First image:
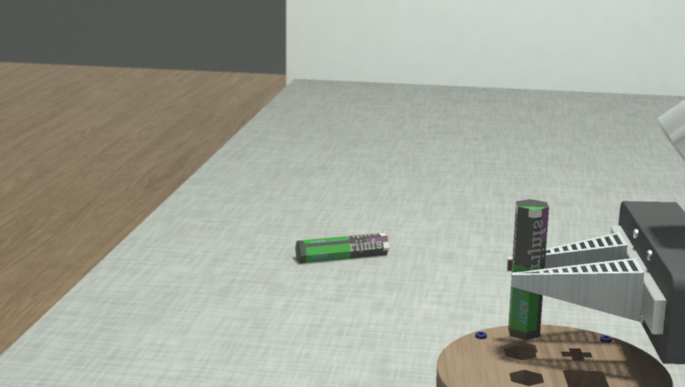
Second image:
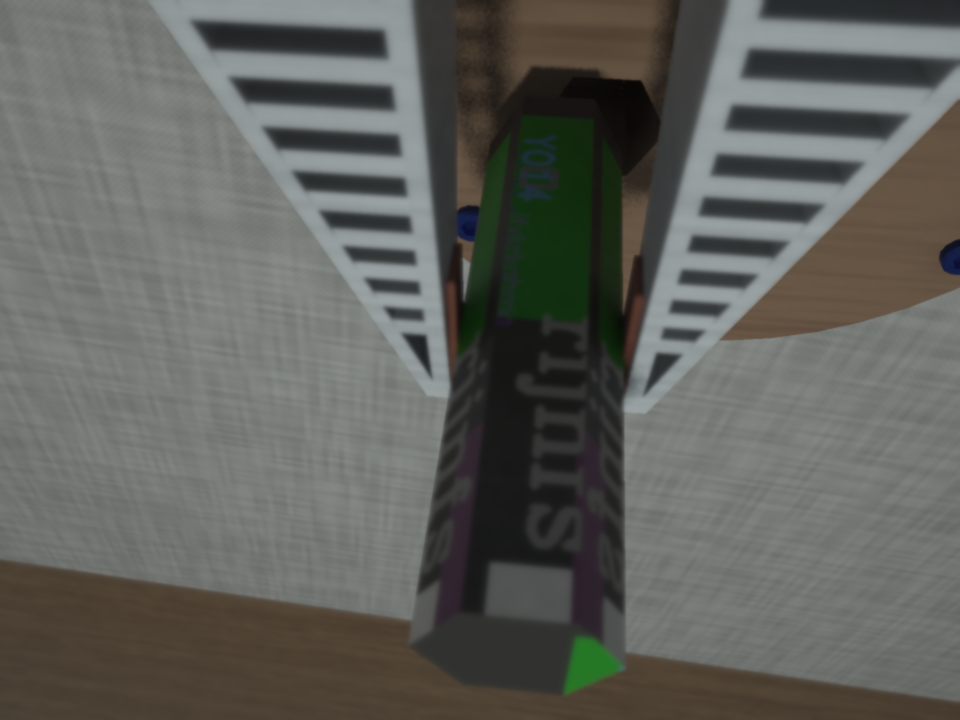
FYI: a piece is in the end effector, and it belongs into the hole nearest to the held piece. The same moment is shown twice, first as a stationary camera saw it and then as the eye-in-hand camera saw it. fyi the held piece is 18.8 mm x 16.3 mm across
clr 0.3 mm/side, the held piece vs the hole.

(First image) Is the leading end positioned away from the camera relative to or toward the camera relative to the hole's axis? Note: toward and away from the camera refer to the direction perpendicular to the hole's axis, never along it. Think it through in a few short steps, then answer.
The first image: leading end at (523, 333), hole at (520, 352)
The second image: leading end at (555, 147), hole at (601, 128)
Let g be the gap along the axis, d the offset away from the first image's camera, and s the offset to the right in the first image
s ≈ 1.4 mm
In the first image it looks 10.8 mm out along the axis: 0.91 g + 0.41 d = 10.8
In the second image it looks -6.4 mm across the axis (right is positive): -0.97 d + 0.22 s = -6.4
Solving: g = 8.8 mm, d = 6.9 mm
Final answer: away

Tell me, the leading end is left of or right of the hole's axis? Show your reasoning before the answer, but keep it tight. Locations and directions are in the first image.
Leading end at (523, 333), hole at (520, 352)
Gap along the axis ≈ 8.7 mm
Pushed straight in, it lands at (522, 347)
Its miss has a component of 2.5 px right
Scale that way ≈ 1.86 px/mm
Offset = 2.5 / 1.86 = 1.3 mm
Final answer: right

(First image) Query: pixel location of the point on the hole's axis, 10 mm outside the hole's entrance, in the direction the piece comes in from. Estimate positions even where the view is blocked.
(521, 335)

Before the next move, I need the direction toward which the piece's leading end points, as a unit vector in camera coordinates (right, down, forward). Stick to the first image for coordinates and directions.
[-0.01, 0.96, 0.29]

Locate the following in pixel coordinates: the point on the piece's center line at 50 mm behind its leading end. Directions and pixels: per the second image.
(533, 432)

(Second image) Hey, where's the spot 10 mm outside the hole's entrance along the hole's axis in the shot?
(600, 169)

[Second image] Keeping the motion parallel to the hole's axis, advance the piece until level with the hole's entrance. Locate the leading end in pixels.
(558, 113)
